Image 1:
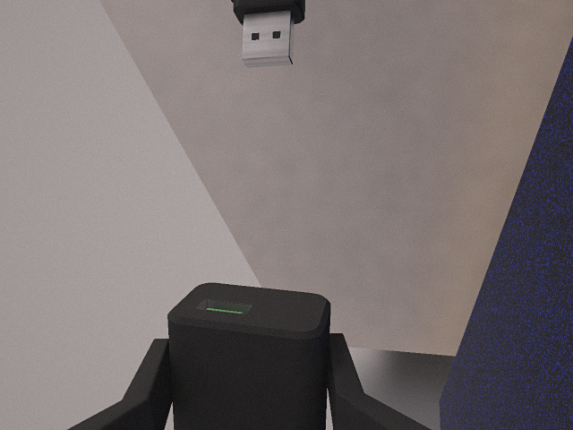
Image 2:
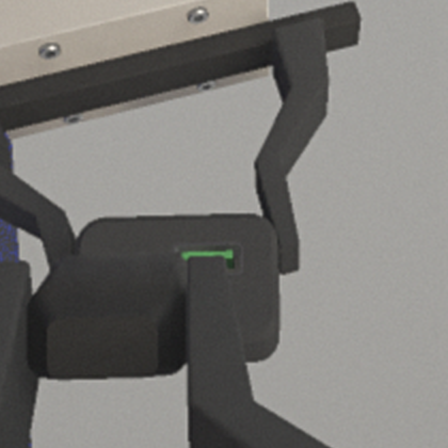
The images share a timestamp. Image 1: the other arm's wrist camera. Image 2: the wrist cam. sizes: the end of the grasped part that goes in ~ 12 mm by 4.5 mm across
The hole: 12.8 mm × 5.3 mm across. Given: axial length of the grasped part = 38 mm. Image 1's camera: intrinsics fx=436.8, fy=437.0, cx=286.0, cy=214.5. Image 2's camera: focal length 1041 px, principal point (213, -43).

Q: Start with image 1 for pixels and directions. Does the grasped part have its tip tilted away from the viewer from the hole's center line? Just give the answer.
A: No
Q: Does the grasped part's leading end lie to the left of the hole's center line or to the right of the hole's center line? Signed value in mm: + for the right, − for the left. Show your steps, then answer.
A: Tip at (267, 62), hole at (225, 306)
Gap along the axis ≈ 60.4 mm
Pushed straight in, it lands at (266, 290)
Its miss has a component of 41.4 px to the right
Scale that way ≈ 3.75 px/mm
Offset = 41.4 / 3.75 = 11.0 mm
So: 11.0
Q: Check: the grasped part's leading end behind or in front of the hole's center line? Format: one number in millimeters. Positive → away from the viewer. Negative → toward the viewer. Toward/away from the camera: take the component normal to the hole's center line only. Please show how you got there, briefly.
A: Tip at (267, 62), hole at (225, 306)
Gap along the axis ≈ 60.4 mm
Pushed straight in, it lands at (266, 290)
Its miss has a component of 14.9 px away from the viewer
Scale that way ≈ 1.61 px/mm
Offset = 14.9 / 1.61 = 9.3 mm
So: 9.3
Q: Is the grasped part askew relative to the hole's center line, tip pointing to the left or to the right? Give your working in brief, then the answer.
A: Tip at (267, 62)
10 mm back along its center line: (268, 24)
If it were straight, that would be at (267, 18)
The difference has a component of 2.2 px to the right
At about 4.1 px/mm, that's 2.2 / 4.1 = 0.5 mm
Its rear end leans asin(0.5 / 10) = 3° that way, so its tip points to the left
So: Left
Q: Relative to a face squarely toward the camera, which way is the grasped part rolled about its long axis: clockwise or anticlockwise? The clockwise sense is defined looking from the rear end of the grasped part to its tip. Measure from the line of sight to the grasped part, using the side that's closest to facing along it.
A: Clockwise
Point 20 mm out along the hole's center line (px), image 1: (223, 231)
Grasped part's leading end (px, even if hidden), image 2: (127, 271)
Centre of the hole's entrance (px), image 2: (207, 259)
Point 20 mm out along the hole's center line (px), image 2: (200, 238)
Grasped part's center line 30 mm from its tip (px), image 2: (108, 328)
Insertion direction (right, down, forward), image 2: [0.05, 0.44, 0.89]
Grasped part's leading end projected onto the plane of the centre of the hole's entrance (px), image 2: (167, 326)
